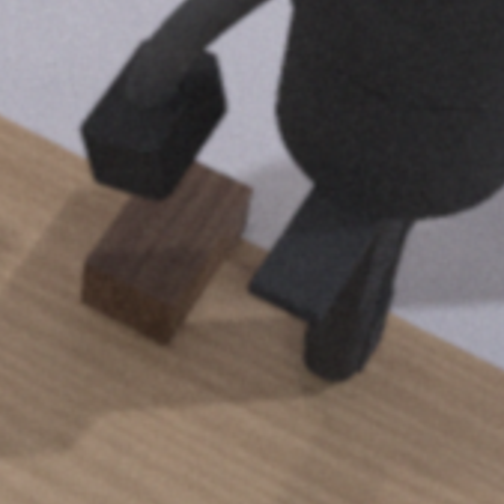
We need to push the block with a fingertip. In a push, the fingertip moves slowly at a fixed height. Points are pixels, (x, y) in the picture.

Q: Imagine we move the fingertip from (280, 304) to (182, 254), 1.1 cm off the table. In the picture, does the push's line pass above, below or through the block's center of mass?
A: Through it

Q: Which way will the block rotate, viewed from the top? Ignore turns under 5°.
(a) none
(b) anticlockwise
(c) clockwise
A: a
